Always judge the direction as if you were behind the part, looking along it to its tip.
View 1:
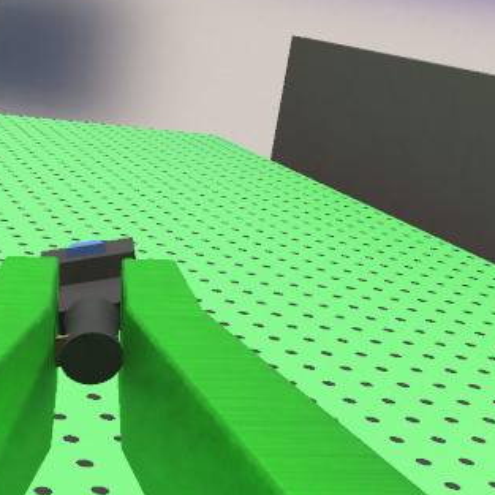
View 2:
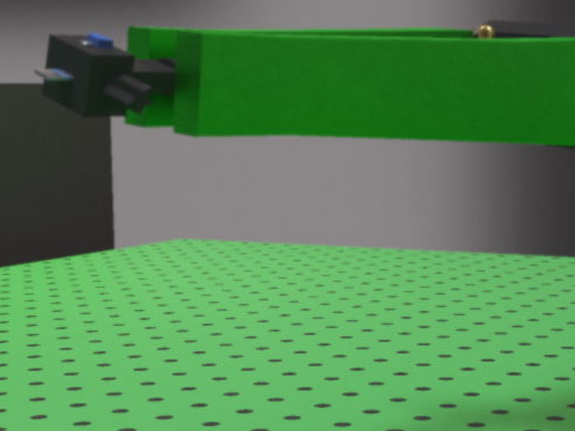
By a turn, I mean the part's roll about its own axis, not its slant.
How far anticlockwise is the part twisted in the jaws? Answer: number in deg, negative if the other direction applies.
11

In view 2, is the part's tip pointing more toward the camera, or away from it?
toward
